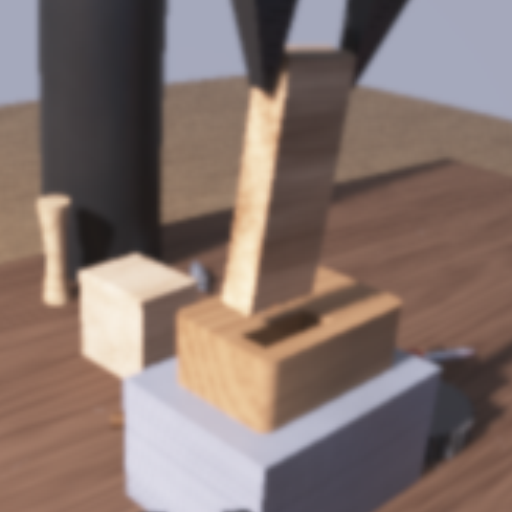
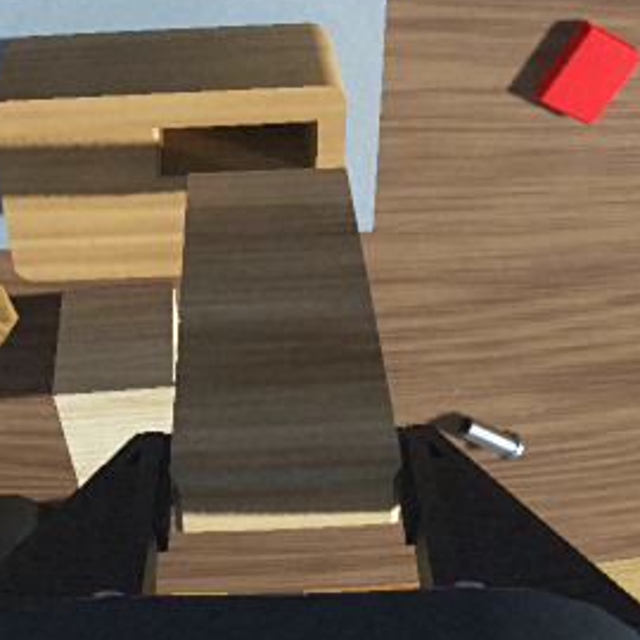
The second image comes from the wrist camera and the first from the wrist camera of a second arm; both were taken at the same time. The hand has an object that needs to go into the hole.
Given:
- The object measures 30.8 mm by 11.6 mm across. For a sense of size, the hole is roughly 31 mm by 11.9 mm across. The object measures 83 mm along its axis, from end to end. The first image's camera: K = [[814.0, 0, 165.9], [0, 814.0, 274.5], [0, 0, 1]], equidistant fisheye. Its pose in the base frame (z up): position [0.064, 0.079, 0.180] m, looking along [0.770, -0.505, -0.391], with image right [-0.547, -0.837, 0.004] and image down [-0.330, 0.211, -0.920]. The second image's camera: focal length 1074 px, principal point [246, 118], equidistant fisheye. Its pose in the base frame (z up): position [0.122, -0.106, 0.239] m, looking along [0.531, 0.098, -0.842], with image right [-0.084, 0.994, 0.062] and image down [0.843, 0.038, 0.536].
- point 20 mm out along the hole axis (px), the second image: [242, 212]

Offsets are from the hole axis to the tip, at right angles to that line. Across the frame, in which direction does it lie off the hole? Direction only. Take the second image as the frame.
right
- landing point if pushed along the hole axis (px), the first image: [266, 327]

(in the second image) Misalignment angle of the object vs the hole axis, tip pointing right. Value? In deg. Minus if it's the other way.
2.1
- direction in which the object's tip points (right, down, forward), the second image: [-0.02, -0.45, 0.89]
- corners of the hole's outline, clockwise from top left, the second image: [158, 131], [312, 124], [311, 172], [161, 179]

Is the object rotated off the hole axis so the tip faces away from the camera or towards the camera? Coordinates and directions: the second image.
away
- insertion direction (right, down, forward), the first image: [0.00, 0.92, 0.39]
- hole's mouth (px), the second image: [236, 152]
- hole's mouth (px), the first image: [285, 326]
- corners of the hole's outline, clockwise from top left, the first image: [239, 333], [303, 308], [328, 319], [265, 346]
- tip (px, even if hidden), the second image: [267, 193]

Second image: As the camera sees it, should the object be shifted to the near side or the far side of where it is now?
the near side
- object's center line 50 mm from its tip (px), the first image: [293, 154]
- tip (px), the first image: [268, 300]
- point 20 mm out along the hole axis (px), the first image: [289, 271]
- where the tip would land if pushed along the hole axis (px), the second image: [263, 163]
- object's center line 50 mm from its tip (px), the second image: [278, 354]
